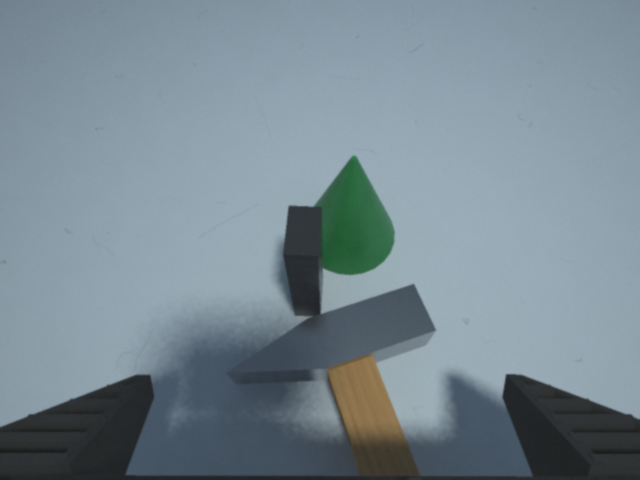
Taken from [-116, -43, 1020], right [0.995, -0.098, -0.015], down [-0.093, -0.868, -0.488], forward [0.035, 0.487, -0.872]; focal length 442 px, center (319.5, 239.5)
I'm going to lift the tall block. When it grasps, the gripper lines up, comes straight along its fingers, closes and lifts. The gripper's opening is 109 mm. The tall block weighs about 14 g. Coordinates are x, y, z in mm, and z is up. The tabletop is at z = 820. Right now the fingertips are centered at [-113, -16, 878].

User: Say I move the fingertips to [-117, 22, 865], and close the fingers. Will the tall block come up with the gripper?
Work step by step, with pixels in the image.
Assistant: Open fingertips: [163, 290] and [451, 289]
Their height above the table: 45 mm
Way in: clear.
Between the pads: nothing. They close 3 mm short of it.
Answer: No.

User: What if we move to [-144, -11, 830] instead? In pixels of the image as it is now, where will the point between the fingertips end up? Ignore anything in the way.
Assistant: [250, 404]

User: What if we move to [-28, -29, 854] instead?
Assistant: [572, 411]

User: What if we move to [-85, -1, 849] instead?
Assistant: [395, 353]

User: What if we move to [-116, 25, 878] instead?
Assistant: [305, 268]

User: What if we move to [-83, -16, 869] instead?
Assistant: [416, 381]

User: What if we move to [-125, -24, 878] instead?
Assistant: [290, 417]

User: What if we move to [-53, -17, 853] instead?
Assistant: [491, 385]
